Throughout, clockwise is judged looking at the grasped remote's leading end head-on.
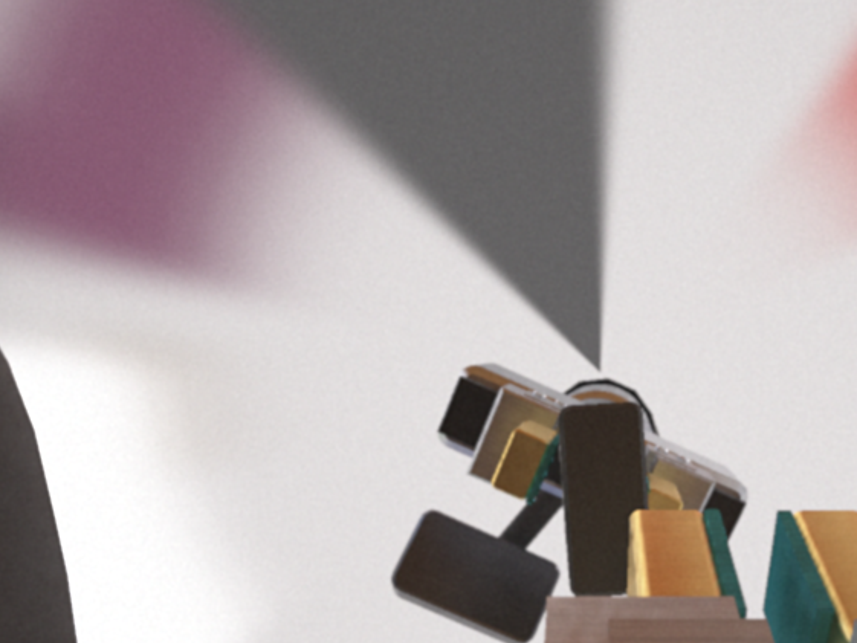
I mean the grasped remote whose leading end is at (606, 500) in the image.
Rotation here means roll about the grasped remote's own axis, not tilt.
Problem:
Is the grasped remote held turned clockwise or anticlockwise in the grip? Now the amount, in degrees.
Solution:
27° anticlockwise
